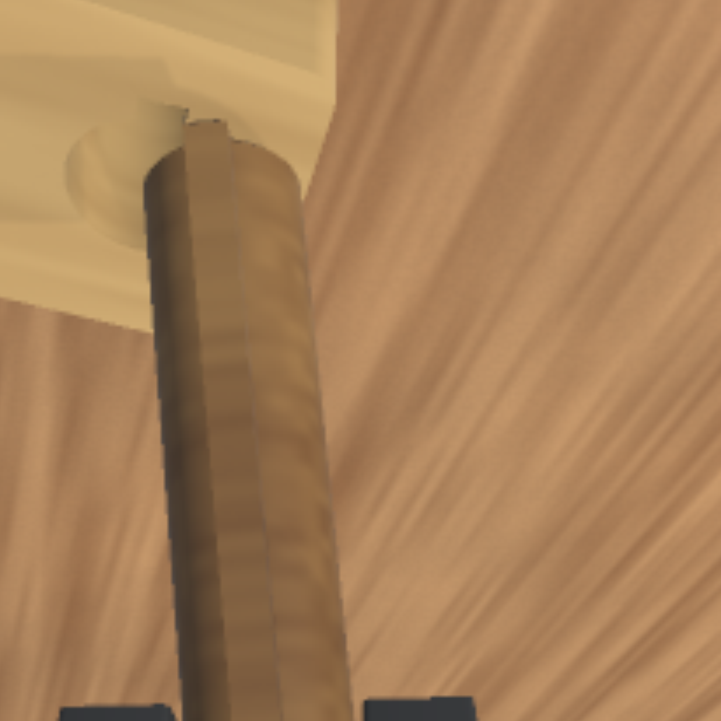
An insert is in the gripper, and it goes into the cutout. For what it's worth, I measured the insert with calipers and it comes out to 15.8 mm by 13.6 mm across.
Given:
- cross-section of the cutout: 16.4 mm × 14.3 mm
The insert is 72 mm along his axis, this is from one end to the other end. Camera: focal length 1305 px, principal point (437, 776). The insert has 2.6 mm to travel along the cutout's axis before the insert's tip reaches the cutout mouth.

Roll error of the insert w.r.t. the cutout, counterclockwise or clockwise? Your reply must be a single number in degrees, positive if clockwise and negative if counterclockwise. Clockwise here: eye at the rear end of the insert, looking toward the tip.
-21.4
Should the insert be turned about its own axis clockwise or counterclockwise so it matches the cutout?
clockwise
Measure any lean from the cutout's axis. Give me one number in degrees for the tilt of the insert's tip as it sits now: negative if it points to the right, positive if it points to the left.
+8.4°
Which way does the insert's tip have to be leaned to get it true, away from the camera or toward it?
Away
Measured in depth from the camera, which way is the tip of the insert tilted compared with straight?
Toward the camera
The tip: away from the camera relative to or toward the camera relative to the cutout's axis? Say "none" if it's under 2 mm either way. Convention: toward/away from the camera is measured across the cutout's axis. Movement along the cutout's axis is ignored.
toward
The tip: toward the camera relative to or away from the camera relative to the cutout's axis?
toward
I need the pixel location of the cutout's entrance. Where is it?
(145, 189)
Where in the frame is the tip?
(221, 184)
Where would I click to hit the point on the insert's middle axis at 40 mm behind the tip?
(260, 621)
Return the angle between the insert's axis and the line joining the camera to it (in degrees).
54.1°
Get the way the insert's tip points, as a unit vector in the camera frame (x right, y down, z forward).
[-0.11, -0.98, 0.19]
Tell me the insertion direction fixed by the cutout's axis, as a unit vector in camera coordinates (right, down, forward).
[-0.02, -0.90, 0.43]
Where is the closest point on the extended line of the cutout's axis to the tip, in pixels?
(143, 210)
